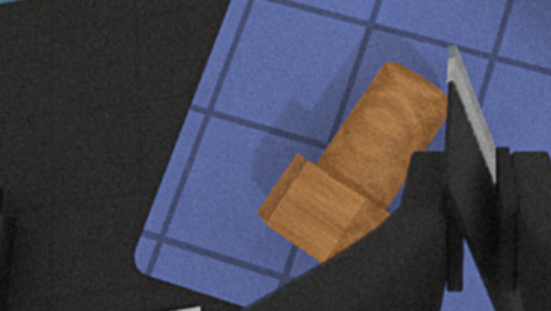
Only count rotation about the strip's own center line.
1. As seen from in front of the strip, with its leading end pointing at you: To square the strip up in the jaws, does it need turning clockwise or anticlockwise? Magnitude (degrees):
19.5 degrees anticlockwise
